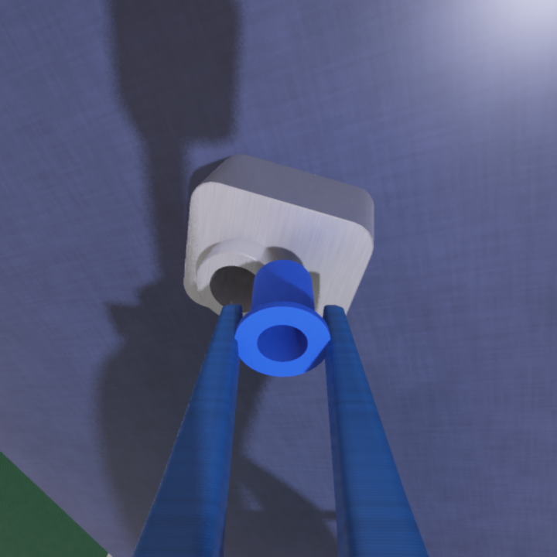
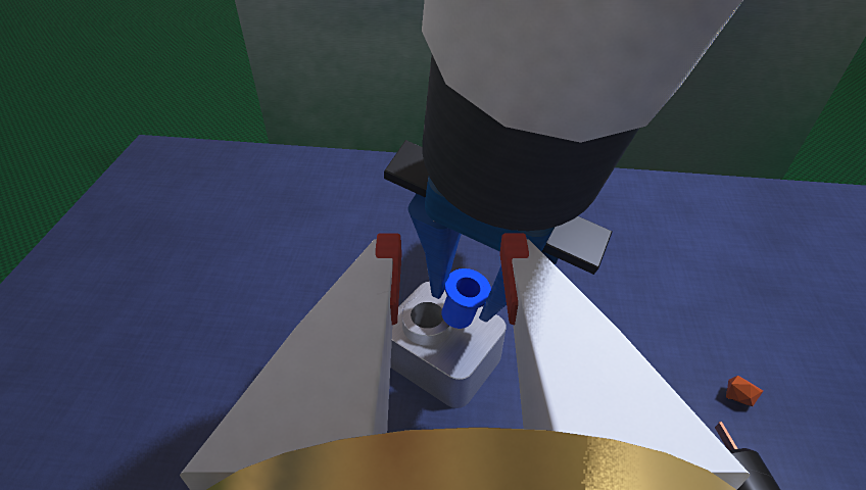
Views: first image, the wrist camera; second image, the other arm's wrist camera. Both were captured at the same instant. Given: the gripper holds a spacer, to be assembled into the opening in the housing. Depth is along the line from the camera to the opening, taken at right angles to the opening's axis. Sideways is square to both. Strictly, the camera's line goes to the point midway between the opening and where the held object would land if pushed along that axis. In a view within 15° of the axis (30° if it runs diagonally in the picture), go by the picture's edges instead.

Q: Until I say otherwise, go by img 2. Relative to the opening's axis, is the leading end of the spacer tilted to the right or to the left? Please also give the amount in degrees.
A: Left, 10 deg
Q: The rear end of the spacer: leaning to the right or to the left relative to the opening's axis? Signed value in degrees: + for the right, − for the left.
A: 10
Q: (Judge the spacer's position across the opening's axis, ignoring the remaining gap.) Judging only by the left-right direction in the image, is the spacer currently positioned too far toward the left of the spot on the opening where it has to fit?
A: No
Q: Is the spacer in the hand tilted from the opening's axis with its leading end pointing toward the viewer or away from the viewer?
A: Away
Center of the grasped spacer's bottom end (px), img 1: (282, 284)
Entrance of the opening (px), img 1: (236, 290)
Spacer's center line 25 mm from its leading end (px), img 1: (282, 339)
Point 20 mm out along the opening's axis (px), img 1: (216, 328)
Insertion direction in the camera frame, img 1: [0.21, -0.55, 0.81]
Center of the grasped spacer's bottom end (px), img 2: (457, 314)
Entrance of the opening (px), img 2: (427, 314)
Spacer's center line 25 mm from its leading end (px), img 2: (467, 289)
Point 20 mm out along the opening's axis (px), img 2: (427, 291)
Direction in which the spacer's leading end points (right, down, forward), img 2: [-0.18, 0.64, 0.74]
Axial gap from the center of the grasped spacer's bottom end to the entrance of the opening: 2 mm
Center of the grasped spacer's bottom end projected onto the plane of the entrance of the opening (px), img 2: (457, 316)
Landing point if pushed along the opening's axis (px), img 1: (284, 281)
